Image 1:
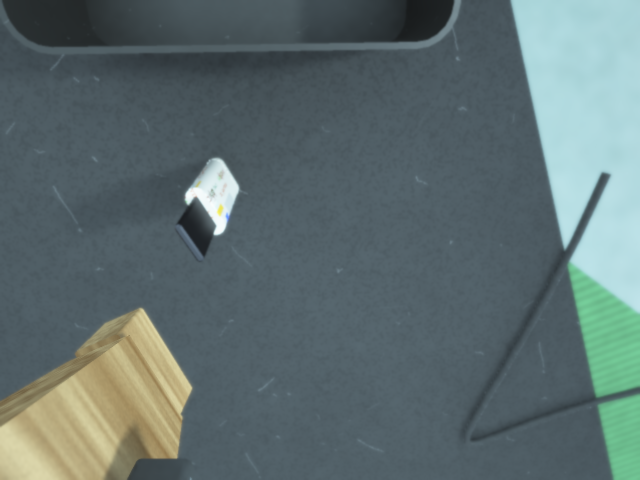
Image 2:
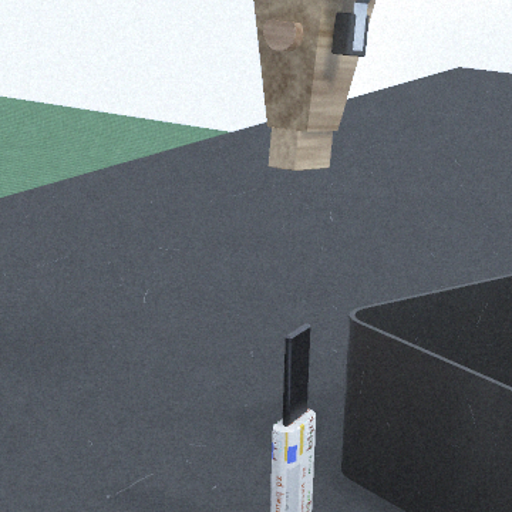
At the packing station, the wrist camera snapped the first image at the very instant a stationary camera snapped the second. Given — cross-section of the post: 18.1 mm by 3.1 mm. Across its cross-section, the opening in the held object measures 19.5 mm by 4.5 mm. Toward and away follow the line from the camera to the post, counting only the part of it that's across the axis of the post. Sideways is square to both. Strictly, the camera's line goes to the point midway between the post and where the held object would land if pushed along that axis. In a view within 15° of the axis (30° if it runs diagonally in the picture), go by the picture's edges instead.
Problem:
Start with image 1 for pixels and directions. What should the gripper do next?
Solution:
Swing the held object's rear end 7 degrees right and 4 degrees away from the camera, pivoting on its leading end. Roll it 3 degrees counterclockwise, as seen from its rear end. Shift the held object 4 mm left and 3 mm toward the camera. Then guide it straight on.
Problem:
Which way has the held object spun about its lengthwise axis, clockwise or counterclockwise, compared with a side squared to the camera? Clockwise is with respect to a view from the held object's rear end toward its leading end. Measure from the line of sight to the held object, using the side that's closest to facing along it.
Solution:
Clockwise
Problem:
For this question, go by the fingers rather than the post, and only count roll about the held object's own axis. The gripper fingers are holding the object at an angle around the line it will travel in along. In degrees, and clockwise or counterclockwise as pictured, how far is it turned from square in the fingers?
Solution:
24 degrees, counterclockwise
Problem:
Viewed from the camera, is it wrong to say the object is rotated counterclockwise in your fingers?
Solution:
No
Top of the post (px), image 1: [189, 244]
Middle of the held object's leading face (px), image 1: [149, 357]
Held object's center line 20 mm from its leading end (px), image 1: [115, 406]
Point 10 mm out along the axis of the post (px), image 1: [183, 255]
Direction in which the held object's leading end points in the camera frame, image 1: [0.00, -0.28, 0.96]
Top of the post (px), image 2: [298, 329]
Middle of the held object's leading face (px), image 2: [299, 167]
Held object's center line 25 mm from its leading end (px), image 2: [305, 98]
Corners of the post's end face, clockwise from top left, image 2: [286, 335], [305, 323], [309, 324], [290, 336]
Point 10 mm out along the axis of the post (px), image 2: [299, 304]
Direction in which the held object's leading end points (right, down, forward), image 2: [-0.09, 0.98, 0.19]
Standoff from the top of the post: 64 mm
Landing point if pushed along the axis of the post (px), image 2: [293, 333]
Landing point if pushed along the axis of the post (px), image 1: [195, 253]
